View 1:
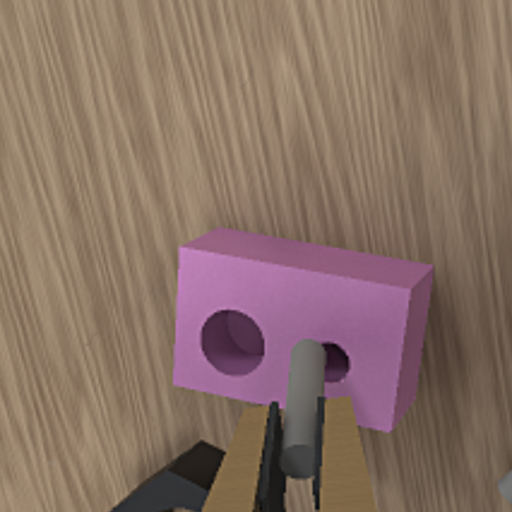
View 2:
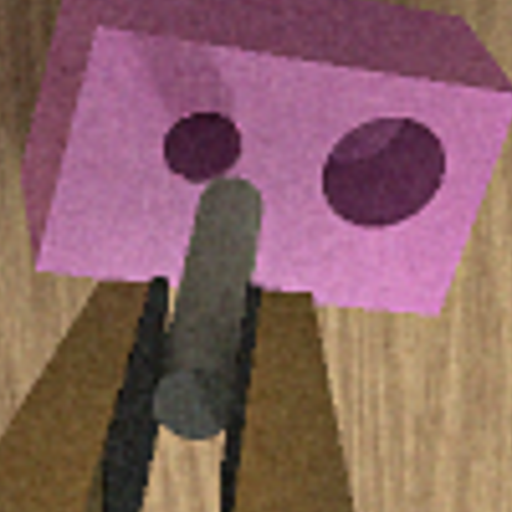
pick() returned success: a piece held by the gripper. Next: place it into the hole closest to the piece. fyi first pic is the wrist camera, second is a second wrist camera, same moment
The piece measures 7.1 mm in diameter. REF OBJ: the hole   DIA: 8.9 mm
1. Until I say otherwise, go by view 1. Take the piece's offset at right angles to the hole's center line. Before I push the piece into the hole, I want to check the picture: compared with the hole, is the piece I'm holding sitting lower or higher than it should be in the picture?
higher
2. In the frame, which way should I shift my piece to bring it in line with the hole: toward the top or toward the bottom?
bottom
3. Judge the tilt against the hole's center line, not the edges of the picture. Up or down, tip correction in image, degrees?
Down 7°
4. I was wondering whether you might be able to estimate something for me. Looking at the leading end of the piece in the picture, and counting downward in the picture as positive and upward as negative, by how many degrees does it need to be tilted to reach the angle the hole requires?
+7°
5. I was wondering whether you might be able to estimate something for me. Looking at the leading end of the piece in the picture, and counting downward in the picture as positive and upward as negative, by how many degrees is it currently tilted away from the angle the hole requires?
-7°
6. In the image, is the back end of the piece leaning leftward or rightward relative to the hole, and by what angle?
Rightward, 17°
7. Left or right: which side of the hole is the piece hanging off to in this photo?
left
